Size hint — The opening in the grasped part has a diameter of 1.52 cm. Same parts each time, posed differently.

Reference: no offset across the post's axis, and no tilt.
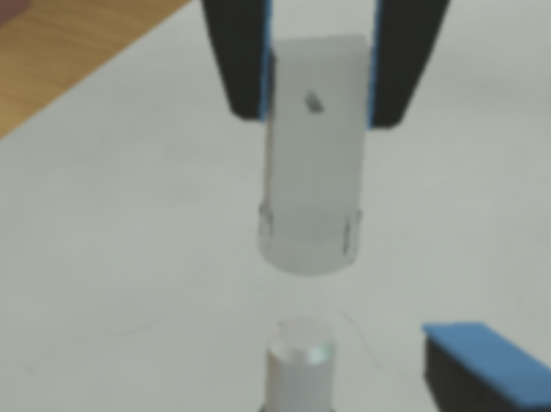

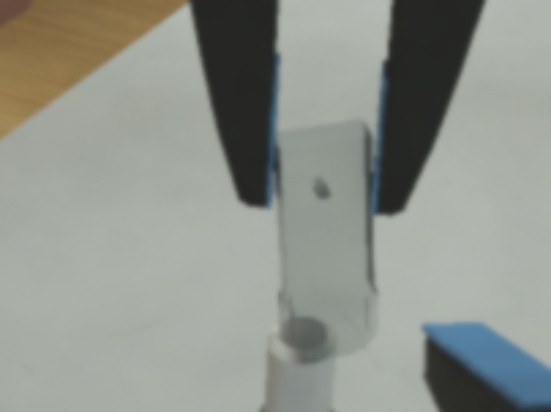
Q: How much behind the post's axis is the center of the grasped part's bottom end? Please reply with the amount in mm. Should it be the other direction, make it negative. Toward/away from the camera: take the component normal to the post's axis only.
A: -1
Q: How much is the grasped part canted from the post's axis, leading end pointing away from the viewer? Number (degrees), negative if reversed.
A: -2.7
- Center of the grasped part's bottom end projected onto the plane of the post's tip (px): [328, 338]
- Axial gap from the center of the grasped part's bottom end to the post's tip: 3 mm

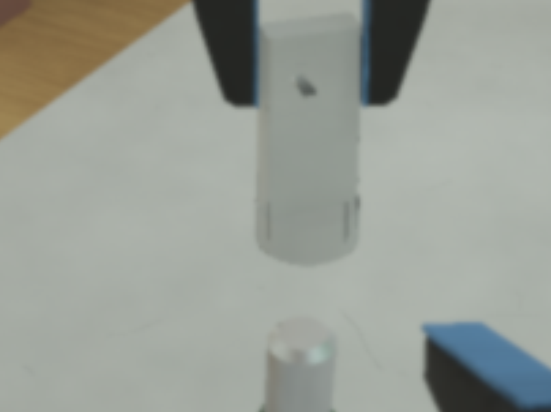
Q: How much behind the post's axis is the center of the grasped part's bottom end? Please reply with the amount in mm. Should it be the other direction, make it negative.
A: -4
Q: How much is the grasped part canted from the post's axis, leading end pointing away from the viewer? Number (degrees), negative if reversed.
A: -3.5
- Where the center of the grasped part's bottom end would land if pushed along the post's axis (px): [300, 345]
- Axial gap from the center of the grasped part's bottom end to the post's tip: 27 mm

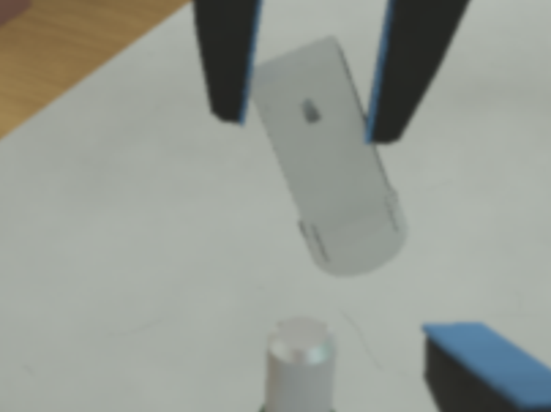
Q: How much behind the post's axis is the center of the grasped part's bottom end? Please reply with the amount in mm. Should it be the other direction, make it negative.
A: 0
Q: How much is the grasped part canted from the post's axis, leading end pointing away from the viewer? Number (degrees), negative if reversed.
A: 7.2
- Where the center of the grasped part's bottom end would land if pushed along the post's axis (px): [351, 334]
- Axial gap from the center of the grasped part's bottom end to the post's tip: 23 mm

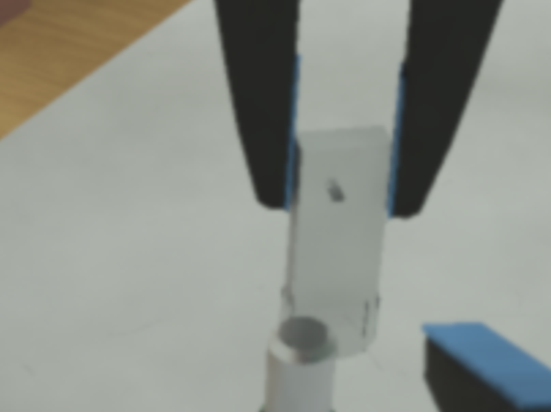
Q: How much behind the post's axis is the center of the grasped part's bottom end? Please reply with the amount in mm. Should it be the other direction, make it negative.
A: 0
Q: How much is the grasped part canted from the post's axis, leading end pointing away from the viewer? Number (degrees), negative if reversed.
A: -1.8
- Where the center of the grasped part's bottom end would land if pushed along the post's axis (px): [327, 335]
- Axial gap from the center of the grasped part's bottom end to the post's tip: 2 mm

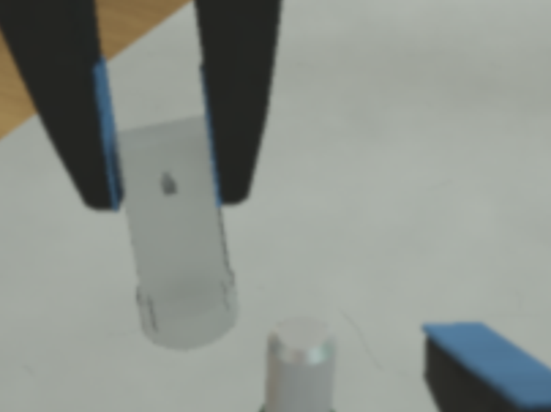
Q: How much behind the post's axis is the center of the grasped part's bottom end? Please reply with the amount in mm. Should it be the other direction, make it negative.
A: 3
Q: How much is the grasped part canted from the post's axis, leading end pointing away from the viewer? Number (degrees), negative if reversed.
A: 0.9
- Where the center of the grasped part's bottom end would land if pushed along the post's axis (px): [190, 322]
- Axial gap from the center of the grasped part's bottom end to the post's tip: 1 mm

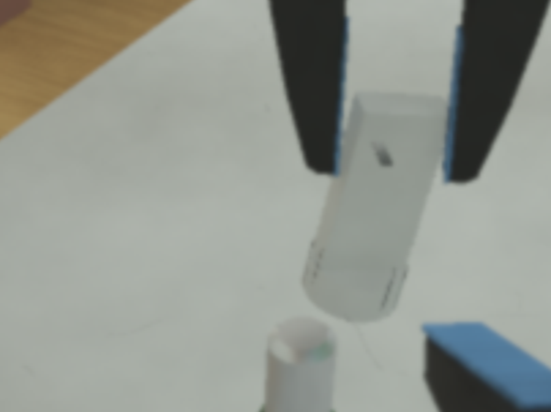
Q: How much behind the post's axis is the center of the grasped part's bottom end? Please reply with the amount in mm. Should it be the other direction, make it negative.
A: 0
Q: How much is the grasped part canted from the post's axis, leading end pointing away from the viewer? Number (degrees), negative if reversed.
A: 0.3
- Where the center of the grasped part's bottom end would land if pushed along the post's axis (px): [346, 334]
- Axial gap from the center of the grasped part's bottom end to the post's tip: 11 mm

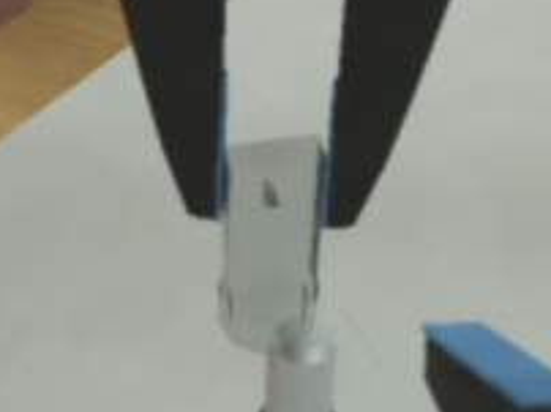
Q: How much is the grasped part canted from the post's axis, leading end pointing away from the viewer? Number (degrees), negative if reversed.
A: 10.6
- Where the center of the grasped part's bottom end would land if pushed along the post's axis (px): [266, 331]
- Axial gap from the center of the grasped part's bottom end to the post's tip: 4 mm
